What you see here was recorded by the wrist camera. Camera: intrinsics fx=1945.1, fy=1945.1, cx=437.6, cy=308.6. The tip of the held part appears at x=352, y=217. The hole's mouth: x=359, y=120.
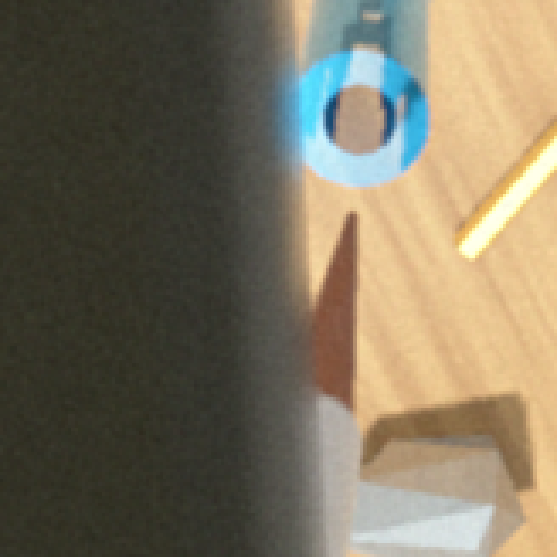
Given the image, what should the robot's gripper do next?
Tilt the held part's tail end 3.4° further from the camera, pivoting on its tip. Shift the held part 4 mm nearer to the camera. Then push it straight in.
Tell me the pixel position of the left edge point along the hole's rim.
x=322, y=116
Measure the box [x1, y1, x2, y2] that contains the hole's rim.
[322, 83, 397, 155]
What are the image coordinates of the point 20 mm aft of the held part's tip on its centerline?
x=338, y=293
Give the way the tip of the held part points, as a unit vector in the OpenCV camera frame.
[0.01, -0.34, 0.94]
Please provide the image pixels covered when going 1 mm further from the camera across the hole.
10.2
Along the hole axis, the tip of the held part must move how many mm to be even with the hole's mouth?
14 mm
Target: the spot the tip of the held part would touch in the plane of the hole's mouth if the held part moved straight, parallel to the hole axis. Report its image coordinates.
x=357, y=164
